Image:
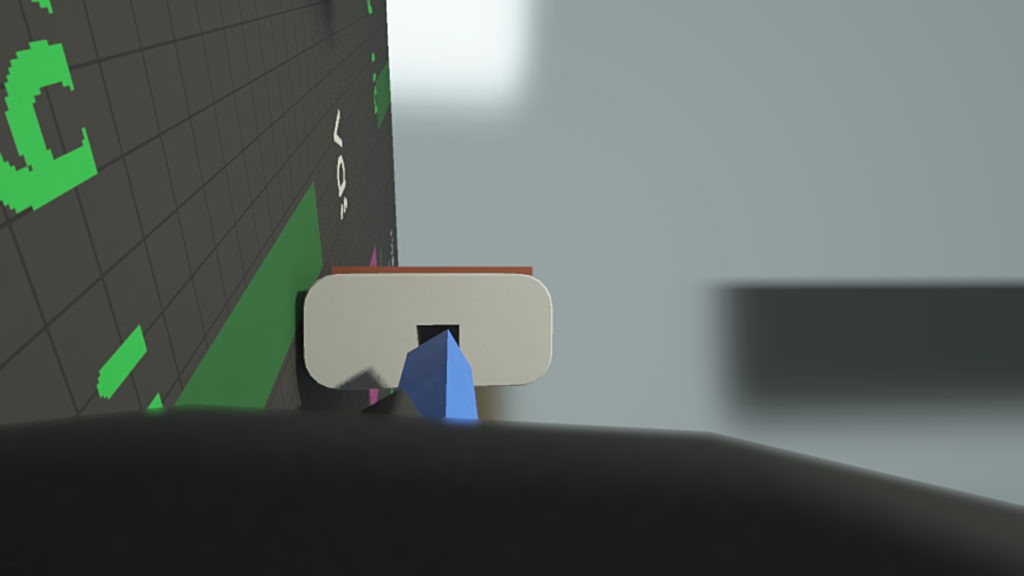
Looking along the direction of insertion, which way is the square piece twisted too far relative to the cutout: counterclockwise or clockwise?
counterclockwise
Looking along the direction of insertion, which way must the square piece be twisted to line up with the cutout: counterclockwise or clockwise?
clockwise
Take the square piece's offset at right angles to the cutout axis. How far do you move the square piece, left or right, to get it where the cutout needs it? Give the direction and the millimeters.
1 mm left
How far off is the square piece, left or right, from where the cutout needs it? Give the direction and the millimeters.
1 mm right
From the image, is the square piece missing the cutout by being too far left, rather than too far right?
No
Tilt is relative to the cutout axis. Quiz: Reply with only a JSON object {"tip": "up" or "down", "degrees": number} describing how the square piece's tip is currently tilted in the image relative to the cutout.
{"tip": "up", "degrees": 7}
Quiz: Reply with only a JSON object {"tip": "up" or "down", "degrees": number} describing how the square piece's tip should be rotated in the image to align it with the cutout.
{"tip": "down", "degrees": 7}
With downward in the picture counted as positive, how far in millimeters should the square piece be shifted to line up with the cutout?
-2 mm
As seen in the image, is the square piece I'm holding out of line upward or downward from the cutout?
downward
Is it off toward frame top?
No
